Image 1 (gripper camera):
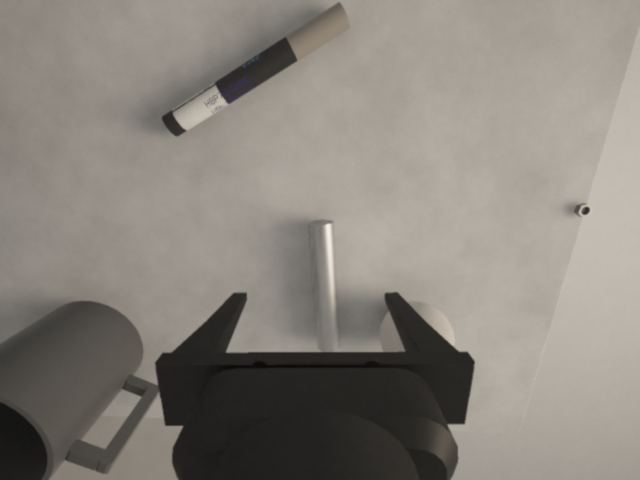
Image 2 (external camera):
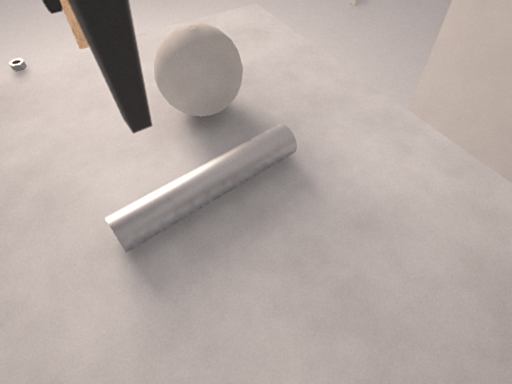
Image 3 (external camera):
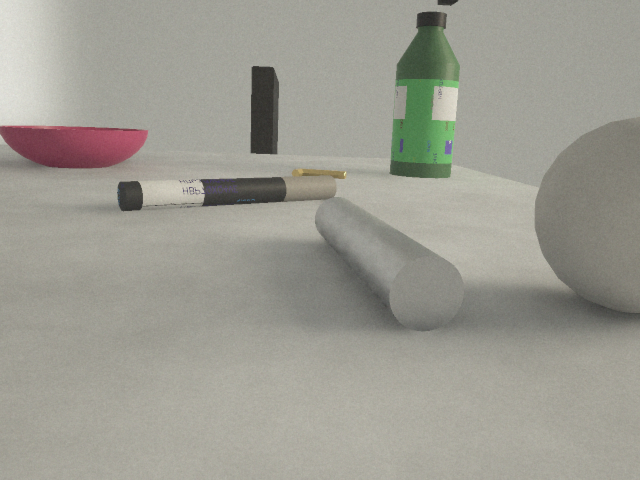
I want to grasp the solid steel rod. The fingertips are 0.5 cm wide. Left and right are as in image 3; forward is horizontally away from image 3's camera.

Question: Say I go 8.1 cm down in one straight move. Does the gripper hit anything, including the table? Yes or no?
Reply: No
